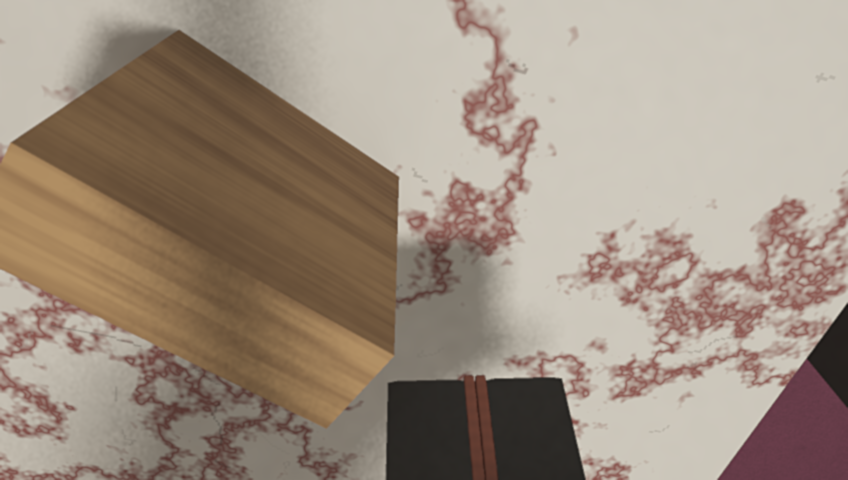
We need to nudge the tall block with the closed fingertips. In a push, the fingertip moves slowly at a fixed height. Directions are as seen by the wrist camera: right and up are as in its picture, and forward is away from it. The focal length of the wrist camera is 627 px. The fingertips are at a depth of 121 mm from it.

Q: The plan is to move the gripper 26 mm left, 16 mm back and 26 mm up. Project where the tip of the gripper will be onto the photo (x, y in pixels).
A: [324, 278]

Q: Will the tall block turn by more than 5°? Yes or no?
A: Yes

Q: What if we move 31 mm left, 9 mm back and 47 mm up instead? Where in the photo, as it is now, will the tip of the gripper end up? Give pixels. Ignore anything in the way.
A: [300, 158]
